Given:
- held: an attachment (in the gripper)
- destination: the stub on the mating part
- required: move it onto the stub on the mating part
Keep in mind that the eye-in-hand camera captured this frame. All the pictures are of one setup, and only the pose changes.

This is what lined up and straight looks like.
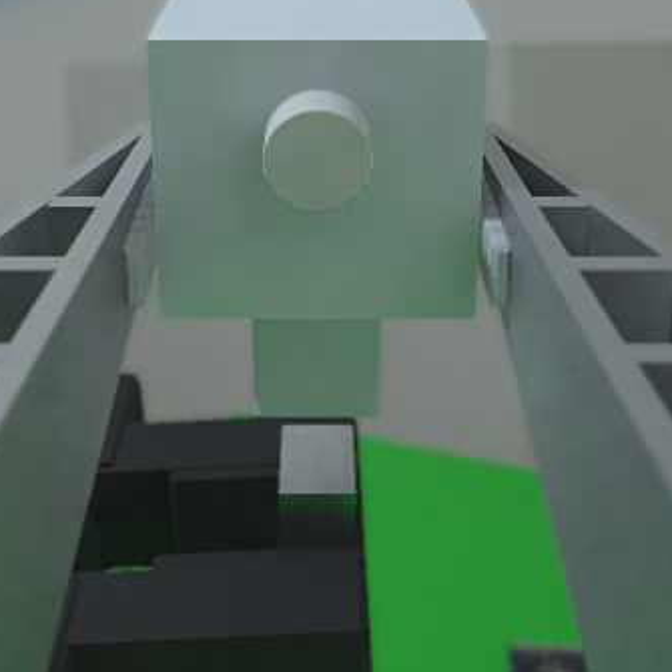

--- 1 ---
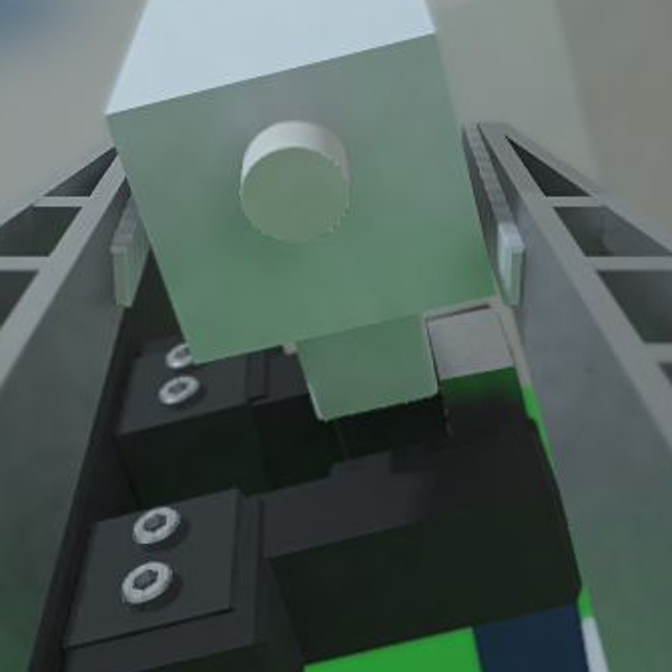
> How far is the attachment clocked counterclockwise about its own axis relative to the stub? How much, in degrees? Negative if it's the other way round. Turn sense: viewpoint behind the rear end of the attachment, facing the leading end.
-1
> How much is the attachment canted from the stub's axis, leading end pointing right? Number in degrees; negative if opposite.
3
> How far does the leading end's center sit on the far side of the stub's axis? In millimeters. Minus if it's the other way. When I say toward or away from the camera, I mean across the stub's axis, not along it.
-1.4
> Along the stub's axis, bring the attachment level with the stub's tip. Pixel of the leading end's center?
(375, 367)

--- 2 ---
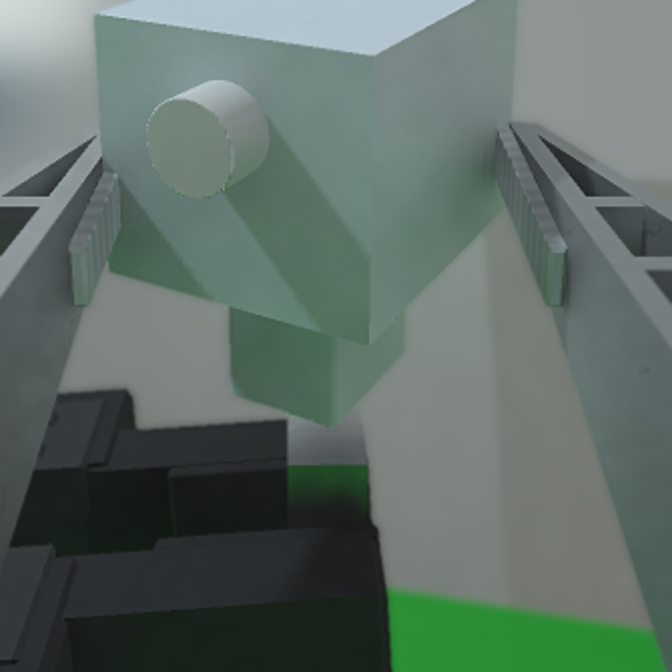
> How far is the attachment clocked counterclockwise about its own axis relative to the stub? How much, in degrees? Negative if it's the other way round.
-31
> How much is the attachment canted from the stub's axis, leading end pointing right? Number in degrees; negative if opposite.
0
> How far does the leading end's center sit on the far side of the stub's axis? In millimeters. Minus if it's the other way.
2.9
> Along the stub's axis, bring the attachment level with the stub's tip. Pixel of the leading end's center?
(320, 423)

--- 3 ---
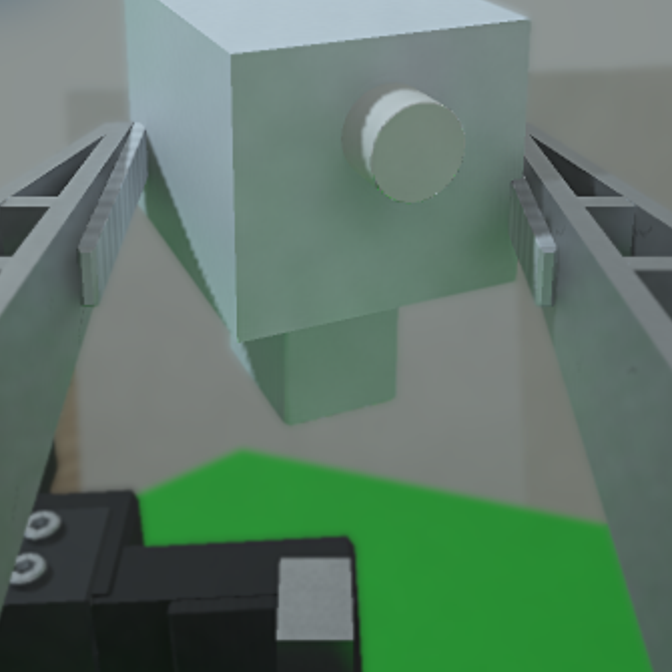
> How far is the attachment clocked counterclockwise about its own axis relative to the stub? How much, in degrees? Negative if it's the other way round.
24
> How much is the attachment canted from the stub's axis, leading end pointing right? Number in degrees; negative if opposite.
0
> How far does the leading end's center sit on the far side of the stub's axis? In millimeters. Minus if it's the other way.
4.0
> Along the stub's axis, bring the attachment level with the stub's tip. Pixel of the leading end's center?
(311, 572)

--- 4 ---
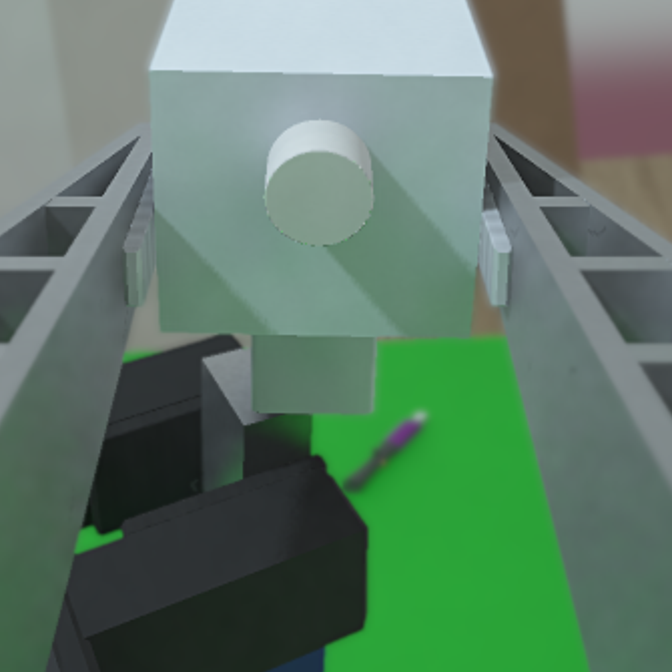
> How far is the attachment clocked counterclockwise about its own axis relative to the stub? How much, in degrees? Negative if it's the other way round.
-26
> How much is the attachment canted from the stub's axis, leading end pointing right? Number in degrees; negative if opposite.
1
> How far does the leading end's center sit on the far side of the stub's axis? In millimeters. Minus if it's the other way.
0.6
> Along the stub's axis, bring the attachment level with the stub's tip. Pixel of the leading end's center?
(312, 380)

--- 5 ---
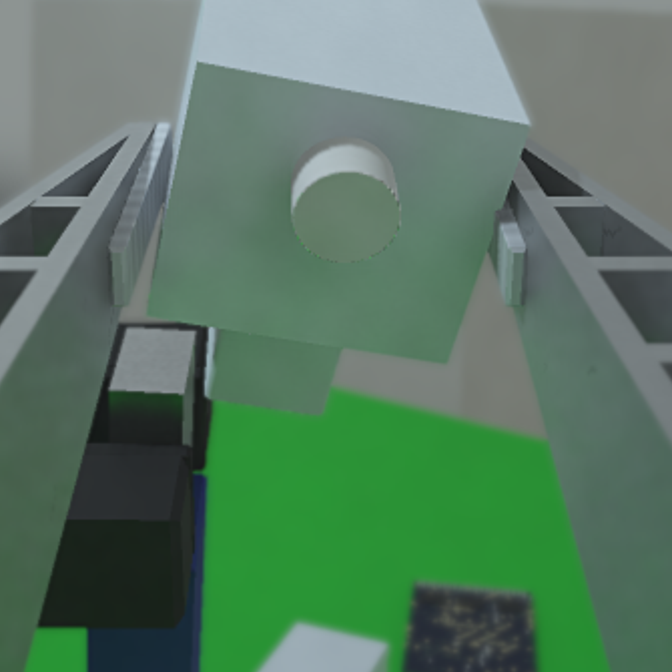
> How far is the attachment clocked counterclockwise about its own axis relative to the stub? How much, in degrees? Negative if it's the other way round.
3
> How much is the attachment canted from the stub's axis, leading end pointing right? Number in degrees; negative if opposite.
-9
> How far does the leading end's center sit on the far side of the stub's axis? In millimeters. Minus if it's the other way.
-3.3
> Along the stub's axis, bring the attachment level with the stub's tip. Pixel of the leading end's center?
(263, 378)

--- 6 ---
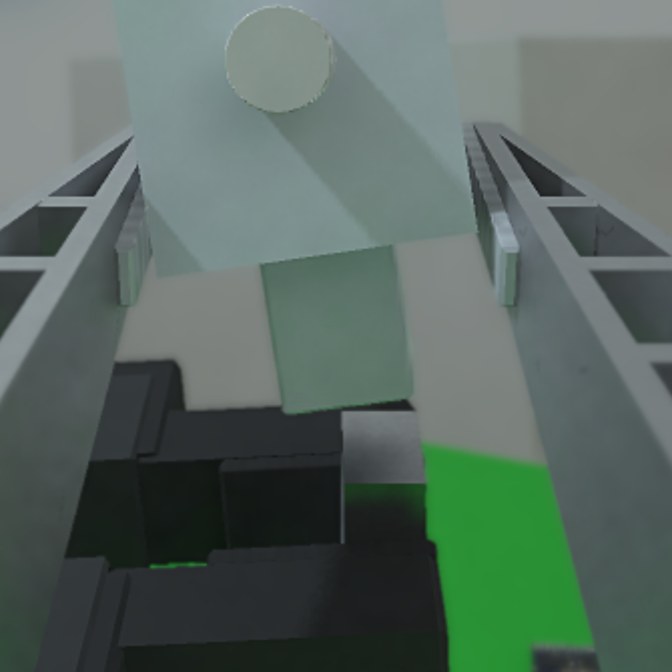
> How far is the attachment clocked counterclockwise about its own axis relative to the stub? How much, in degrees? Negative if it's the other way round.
-3
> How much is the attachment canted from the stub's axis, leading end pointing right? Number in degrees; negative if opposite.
10
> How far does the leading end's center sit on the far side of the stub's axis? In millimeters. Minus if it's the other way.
0.4
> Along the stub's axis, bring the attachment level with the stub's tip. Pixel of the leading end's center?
(351, 441)

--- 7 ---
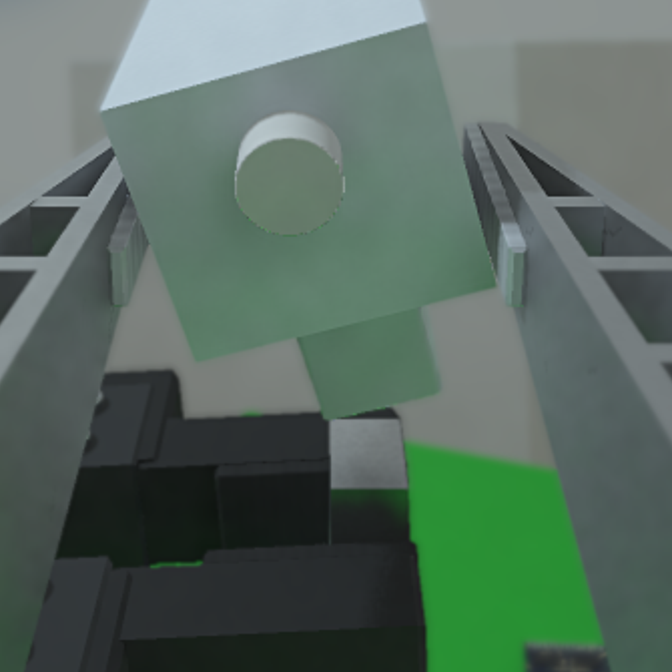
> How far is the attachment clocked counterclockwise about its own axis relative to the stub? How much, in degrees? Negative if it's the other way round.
0
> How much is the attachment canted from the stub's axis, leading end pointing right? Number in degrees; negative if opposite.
16
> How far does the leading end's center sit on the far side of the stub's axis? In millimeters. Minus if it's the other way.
1.9
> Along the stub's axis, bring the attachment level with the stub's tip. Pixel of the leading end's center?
(377, 442)
